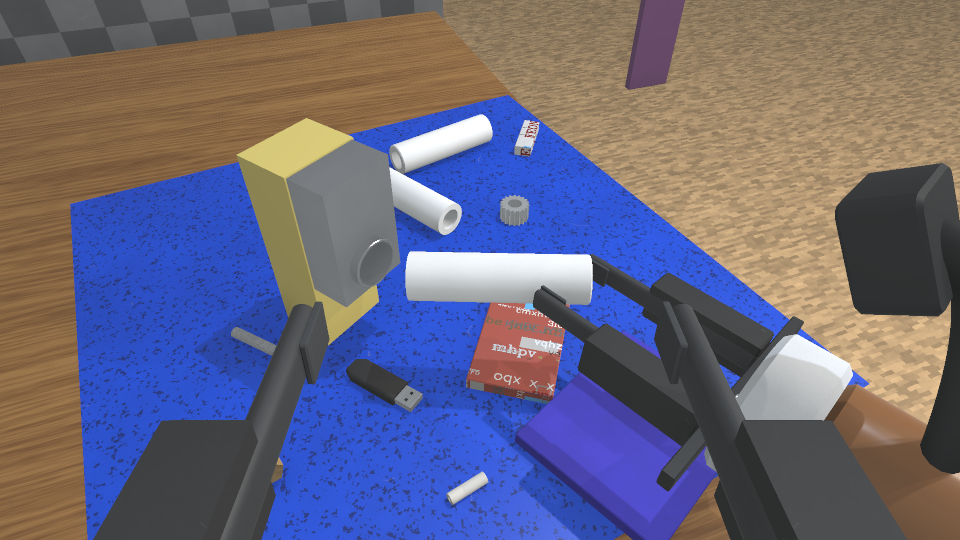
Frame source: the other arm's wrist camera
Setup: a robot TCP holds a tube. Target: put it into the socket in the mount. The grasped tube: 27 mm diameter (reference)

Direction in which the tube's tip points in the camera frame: [-1.00, -0.02, 0.06]
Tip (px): (410, 276)
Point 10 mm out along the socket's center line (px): (389, 270)

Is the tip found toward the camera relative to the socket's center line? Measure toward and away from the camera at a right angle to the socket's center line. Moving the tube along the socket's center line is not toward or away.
Yes
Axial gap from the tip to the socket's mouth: 25 mm
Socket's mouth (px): (376, 263)

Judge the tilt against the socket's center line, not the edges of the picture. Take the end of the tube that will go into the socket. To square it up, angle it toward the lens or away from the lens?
Away from the lens

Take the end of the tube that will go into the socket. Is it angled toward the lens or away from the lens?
Toward the lens
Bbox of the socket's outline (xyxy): [359, 241, 392, 285]

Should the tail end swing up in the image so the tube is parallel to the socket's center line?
No

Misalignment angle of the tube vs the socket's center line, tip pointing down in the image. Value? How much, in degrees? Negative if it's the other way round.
26
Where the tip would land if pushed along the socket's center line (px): (375, 258)
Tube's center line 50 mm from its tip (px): (501, 277)
